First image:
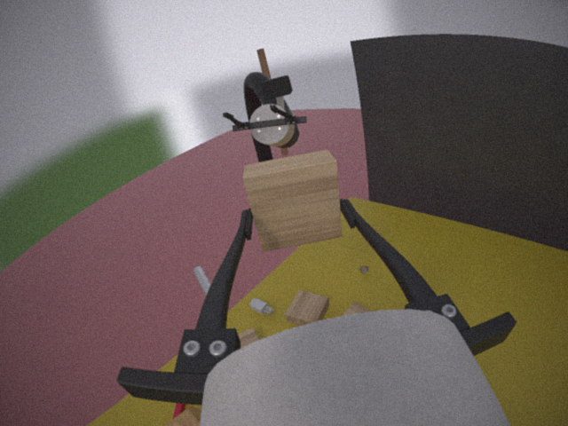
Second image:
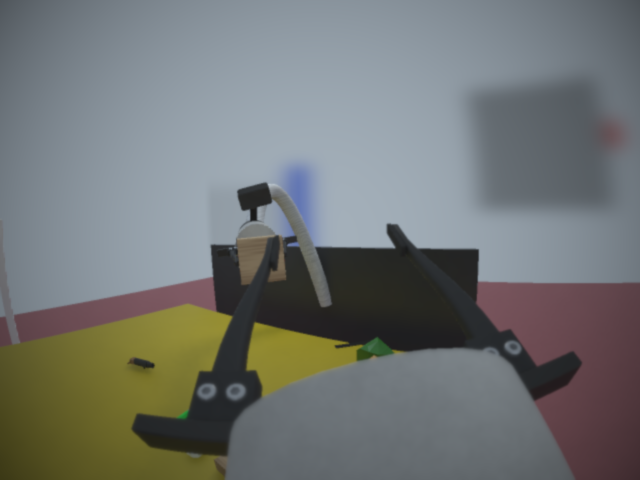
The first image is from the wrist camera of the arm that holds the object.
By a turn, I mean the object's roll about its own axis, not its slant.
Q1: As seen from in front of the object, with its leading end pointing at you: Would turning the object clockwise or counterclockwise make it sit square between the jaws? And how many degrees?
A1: Counterclockwise, 5°
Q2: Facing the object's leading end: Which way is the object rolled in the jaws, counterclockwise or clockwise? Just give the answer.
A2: Clockwise
